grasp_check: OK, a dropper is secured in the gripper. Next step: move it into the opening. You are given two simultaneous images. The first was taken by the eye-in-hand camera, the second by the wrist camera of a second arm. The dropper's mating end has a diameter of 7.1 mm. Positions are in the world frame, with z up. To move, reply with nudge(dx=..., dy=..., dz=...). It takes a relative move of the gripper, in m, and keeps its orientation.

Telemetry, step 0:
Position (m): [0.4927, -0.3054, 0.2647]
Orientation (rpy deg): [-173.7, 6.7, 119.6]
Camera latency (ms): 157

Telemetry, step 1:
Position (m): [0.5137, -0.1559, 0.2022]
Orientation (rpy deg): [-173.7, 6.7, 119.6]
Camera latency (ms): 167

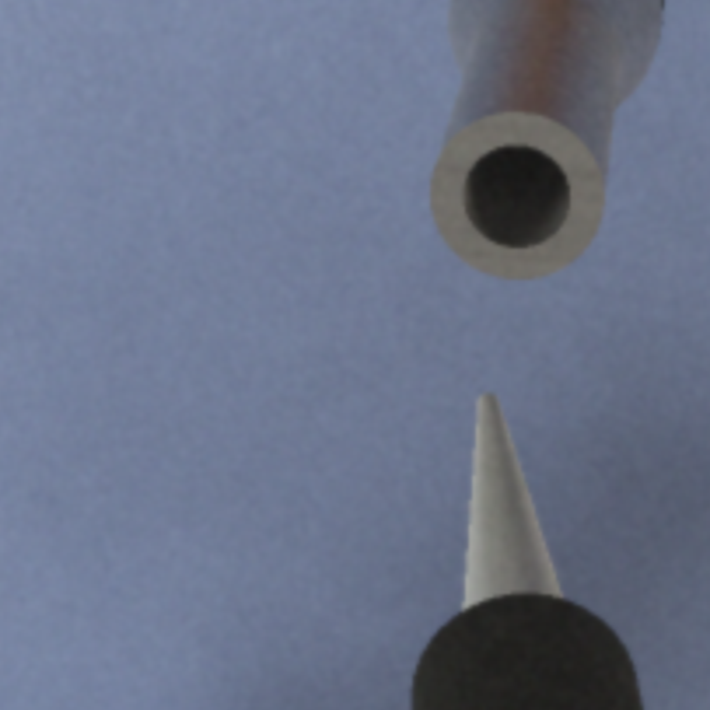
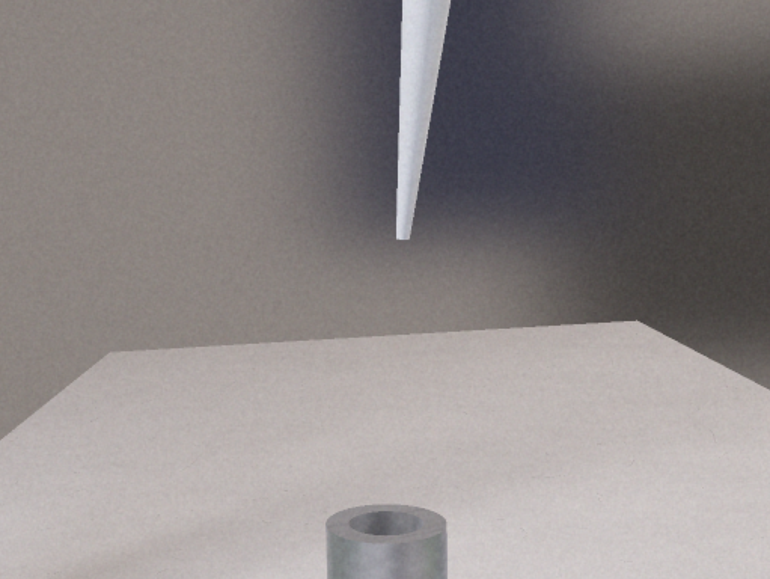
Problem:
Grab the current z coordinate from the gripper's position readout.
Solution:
0.2022 m
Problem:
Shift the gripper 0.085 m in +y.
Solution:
nudge(dx=0.0000, dy=0.0850, dz=0.0000)
